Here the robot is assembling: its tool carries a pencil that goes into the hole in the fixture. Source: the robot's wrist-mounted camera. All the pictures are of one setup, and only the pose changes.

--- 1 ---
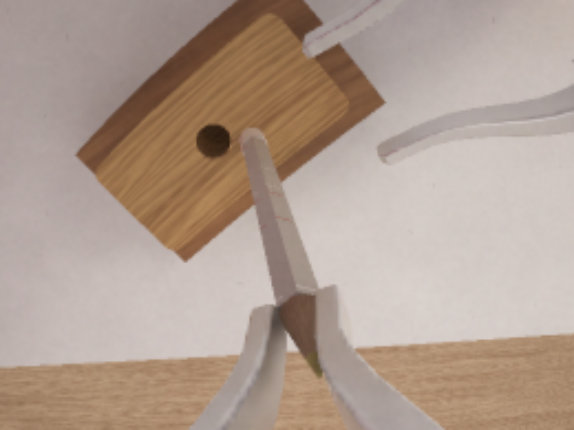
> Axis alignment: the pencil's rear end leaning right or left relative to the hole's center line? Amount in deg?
6° right

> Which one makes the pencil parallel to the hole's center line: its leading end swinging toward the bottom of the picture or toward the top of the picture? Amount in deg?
5° down

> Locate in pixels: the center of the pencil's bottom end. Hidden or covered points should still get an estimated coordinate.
[252, 138]

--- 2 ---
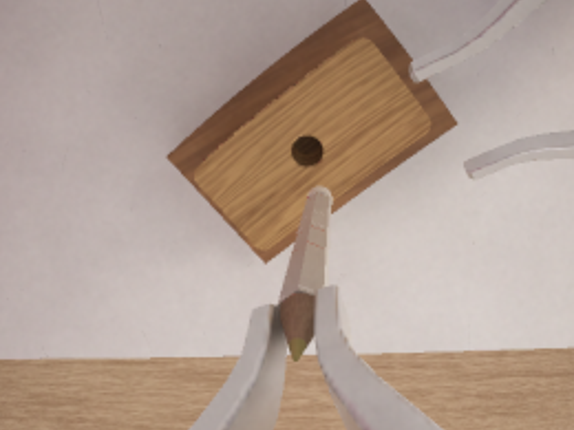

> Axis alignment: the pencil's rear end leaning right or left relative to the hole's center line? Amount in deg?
2° left

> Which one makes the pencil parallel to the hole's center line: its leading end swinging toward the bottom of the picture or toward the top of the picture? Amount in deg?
6° up

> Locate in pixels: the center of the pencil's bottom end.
[319, 197]

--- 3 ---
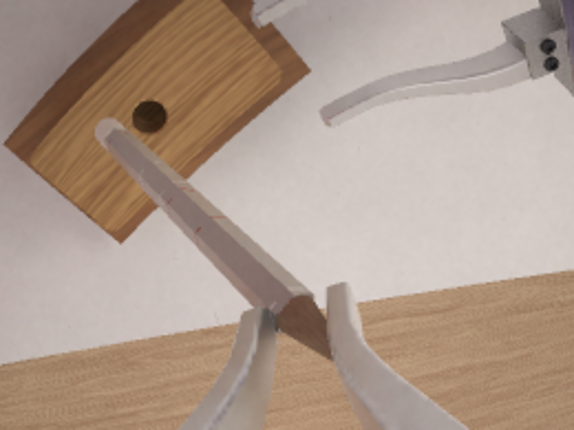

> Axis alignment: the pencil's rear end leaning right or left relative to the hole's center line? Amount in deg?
20° right

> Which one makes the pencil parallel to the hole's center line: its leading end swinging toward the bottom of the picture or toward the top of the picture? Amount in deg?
8° down

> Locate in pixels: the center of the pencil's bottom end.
[107, 130]

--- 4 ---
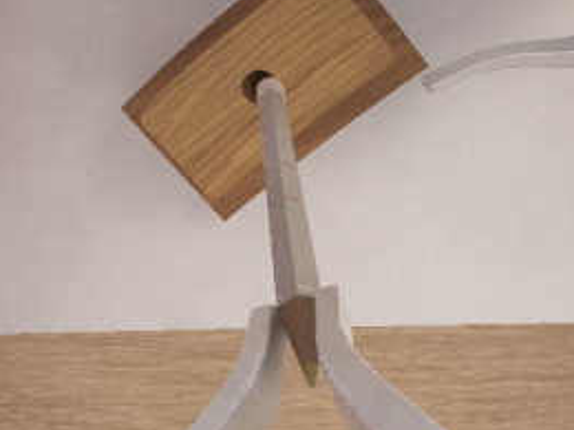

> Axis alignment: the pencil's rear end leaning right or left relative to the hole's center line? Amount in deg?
7° right

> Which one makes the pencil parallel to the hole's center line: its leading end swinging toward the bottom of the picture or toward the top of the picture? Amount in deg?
17° down

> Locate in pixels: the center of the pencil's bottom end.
[270, 88]

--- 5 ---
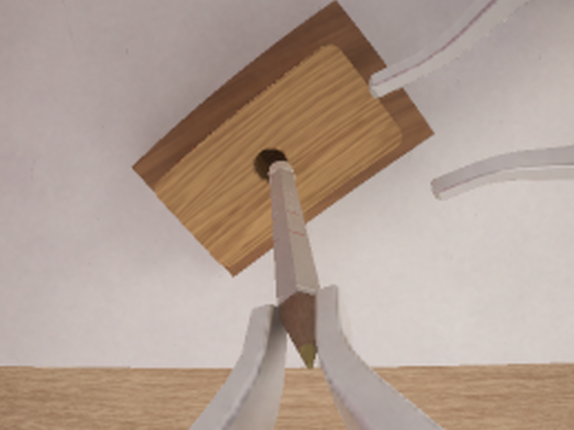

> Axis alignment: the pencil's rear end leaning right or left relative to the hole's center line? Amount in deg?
5° right

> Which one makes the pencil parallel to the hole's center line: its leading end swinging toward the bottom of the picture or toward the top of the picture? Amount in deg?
1° up

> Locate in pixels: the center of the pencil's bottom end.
[281, 172]
